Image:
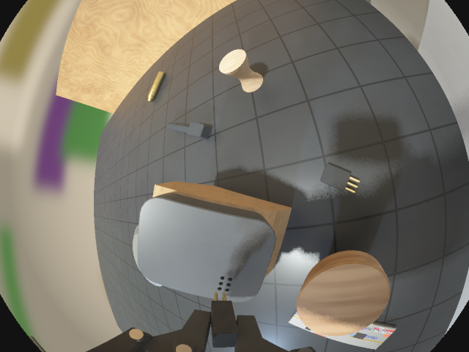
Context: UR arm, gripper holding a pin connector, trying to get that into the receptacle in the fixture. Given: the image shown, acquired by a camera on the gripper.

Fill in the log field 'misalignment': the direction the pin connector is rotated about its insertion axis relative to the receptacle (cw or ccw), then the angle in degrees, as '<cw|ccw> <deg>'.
ccw 7
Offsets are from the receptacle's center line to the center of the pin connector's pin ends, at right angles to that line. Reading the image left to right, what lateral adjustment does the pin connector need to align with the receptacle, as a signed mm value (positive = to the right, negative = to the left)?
+2.2 mm
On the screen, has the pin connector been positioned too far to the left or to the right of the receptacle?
It has been positioned too far to the left.
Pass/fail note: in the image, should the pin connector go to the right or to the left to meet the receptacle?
To the right
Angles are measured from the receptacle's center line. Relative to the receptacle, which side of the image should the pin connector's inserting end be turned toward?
Right
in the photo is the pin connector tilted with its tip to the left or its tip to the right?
left
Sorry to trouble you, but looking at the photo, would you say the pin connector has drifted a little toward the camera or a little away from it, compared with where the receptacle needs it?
away
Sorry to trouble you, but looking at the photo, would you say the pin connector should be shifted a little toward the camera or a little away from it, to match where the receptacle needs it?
toward
